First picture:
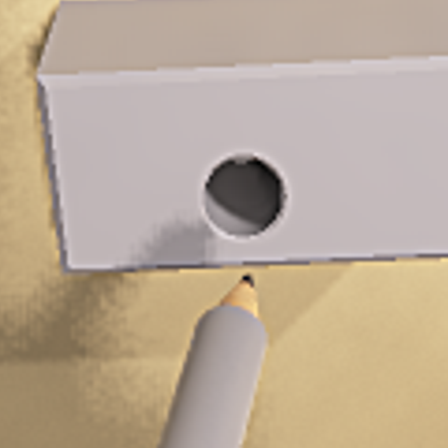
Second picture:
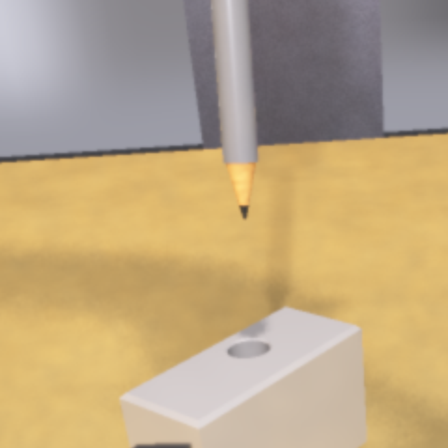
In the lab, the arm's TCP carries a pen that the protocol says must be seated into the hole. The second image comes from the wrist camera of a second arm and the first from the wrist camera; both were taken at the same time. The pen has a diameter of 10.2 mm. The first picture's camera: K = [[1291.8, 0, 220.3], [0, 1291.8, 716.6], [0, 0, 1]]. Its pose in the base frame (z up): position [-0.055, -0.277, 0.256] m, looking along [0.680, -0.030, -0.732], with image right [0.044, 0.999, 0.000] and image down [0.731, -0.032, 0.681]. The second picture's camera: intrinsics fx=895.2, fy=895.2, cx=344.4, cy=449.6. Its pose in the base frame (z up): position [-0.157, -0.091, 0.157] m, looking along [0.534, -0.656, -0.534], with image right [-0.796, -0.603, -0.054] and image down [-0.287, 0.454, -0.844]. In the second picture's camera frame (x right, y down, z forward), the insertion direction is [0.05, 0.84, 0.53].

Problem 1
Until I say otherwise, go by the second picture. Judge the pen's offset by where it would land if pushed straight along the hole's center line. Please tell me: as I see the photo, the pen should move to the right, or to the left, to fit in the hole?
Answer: To the left
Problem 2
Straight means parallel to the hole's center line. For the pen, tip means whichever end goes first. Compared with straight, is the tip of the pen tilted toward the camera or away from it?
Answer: The tip is tilted 11.3° toward the camera.
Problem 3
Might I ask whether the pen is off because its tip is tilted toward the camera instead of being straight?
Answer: Yes
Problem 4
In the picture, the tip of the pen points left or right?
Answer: left
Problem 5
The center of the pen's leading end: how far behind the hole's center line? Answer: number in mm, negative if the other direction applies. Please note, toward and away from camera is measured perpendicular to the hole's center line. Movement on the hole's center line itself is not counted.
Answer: -4
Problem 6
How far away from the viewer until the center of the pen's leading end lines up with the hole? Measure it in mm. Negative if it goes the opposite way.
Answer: +4
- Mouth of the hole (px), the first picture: (243,199)
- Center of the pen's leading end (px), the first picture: (248,276)
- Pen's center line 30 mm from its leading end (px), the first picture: (213,399)
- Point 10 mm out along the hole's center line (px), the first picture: (243,222)
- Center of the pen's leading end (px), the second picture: (244,218)
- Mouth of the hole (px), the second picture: (248,347)
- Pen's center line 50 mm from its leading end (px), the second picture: (231,31)
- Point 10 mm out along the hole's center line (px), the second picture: (244,319)
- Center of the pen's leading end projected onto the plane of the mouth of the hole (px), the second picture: (260,352)
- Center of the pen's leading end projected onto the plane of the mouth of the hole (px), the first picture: (244,166)
